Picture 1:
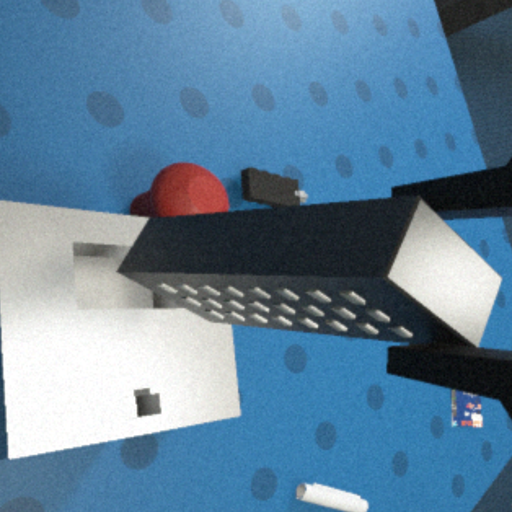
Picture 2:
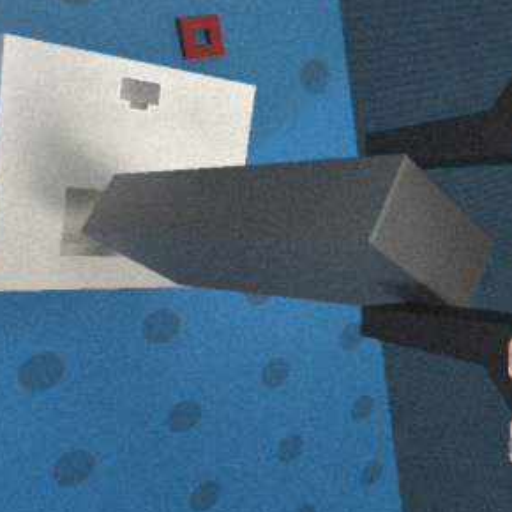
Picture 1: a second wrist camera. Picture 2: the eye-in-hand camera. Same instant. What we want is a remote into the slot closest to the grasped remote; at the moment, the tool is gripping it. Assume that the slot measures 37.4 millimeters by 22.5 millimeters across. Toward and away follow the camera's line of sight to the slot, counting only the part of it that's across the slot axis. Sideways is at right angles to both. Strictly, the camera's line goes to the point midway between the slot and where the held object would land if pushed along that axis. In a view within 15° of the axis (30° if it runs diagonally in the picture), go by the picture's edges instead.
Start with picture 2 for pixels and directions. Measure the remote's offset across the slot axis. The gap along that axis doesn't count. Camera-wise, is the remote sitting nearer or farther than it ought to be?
nearer
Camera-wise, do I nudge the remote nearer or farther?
farther
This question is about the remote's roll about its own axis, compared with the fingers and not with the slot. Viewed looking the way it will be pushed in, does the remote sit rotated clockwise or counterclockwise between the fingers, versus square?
clockwise
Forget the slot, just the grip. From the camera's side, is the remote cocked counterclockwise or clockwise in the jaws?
clockwise
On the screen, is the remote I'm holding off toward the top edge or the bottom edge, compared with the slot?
top
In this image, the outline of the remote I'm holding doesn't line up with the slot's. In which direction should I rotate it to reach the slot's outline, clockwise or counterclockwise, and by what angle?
Counterclockwise, 28°.
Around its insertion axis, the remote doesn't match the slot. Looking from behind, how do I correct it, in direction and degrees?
Counter-clockwise by 28°
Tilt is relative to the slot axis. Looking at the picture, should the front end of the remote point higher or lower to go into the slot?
higher
